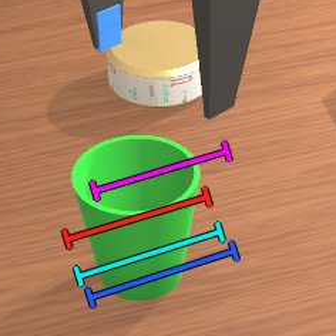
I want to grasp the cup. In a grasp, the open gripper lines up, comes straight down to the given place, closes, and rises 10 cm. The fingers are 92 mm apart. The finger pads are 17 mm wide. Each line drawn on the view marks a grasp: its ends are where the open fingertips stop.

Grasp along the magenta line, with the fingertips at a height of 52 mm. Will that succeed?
No
